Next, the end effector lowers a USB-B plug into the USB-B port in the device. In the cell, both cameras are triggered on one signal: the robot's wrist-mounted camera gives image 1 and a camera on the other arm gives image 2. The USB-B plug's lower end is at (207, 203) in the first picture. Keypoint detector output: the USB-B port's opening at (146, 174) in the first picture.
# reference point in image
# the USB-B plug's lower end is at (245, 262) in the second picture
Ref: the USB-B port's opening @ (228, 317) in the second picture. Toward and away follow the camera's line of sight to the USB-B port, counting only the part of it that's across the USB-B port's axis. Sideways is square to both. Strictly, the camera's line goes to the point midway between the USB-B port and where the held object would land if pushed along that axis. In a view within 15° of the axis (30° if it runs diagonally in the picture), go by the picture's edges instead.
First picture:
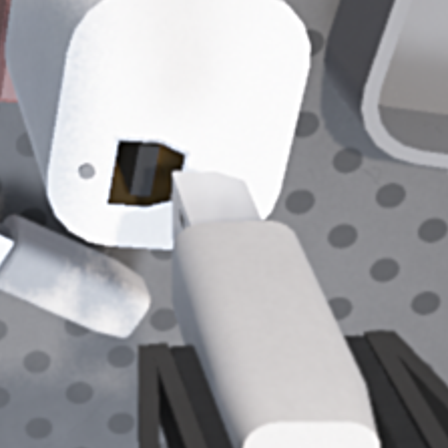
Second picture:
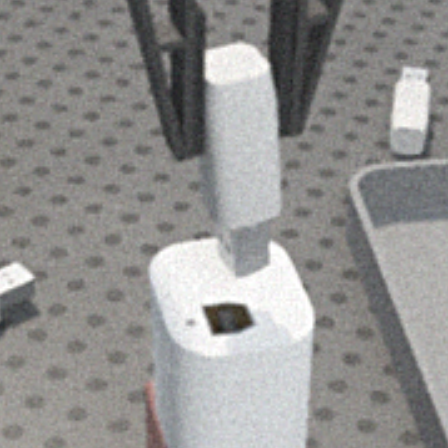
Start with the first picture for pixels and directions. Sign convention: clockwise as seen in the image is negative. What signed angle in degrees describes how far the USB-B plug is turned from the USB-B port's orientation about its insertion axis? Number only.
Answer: 9

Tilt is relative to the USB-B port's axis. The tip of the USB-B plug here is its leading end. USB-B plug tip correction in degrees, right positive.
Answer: -4

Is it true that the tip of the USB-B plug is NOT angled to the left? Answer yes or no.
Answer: yes

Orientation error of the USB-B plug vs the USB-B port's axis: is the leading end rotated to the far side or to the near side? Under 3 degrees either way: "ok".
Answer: ok

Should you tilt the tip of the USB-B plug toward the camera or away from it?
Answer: toward

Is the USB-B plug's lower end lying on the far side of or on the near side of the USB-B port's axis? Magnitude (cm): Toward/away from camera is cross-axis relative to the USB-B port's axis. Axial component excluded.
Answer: near side, 0.04 cm
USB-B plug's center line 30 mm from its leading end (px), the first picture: (279, 392)
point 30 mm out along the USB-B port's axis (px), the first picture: (223, 345)
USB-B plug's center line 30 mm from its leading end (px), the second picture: (234, 116)
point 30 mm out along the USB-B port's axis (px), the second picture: (230, 177)
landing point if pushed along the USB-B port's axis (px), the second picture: (244, 305)
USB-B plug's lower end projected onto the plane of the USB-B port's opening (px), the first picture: (183, 155)

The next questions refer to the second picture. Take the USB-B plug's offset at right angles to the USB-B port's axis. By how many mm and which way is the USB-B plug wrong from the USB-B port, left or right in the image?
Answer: 2.8 mm right

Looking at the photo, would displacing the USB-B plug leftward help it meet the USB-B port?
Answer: Yes

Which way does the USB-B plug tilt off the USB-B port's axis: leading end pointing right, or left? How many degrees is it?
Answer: right, 4 degrees

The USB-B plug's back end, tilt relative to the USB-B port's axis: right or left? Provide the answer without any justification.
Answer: left
